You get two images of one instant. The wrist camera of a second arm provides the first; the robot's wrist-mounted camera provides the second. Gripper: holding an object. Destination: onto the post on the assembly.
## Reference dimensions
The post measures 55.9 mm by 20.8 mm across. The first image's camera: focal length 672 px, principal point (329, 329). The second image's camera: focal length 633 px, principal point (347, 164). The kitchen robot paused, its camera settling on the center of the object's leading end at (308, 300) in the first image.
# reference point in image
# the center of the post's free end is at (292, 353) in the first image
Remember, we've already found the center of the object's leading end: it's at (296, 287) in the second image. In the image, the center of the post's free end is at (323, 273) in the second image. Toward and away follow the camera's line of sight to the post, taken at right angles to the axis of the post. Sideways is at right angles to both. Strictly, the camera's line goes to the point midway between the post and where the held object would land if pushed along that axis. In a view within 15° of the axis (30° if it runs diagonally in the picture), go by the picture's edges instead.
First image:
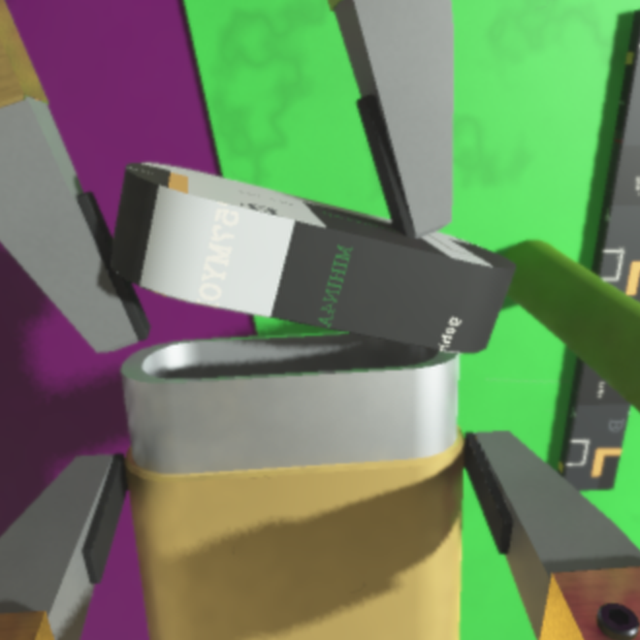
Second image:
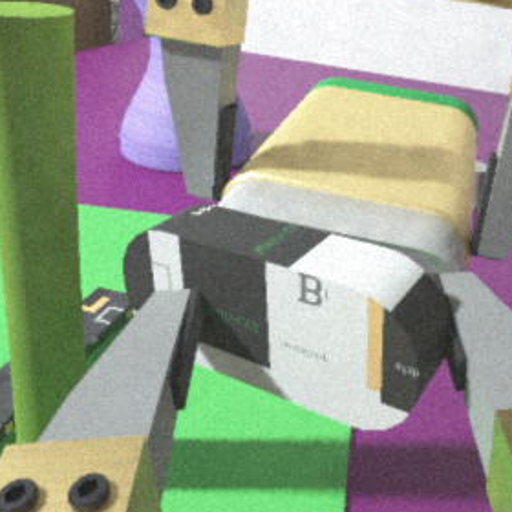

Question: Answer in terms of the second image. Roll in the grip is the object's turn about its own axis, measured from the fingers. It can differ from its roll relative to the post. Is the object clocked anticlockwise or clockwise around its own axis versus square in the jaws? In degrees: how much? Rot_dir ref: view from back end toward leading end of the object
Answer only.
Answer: clockwise, 2.0°

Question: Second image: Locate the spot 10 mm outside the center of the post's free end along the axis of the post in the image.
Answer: (310, 302)

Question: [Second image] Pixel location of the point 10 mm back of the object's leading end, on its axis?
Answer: (266, 313)

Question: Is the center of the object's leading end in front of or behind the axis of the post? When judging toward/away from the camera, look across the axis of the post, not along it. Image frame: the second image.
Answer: in front

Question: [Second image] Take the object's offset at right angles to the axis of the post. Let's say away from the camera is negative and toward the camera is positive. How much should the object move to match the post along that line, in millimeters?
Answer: -1.7 mm

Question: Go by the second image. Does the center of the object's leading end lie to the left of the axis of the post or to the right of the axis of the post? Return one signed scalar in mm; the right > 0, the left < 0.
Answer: -3.6

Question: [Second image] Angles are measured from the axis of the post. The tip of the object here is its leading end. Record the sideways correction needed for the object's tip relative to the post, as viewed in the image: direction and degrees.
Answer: Left, 16.7°

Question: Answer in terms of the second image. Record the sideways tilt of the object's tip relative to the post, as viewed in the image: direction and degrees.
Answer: Right, 16.7°

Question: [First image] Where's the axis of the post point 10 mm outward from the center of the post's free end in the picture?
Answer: (289, 296)

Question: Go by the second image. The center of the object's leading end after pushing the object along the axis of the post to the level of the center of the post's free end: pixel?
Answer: (310, 260)

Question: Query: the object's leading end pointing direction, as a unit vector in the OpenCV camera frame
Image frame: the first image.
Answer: [-0.26, 0.92, 0.29]

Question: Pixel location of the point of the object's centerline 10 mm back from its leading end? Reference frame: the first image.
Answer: (324, 240)

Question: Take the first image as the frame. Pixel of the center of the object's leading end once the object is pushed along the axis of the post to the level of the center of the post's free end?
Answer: (310, 357)

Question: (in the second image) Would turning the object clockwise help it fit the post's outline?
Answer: Yes.

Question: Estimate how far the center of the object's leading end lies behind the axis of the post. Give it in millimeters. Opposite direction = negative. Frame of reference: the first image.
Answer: -2.5
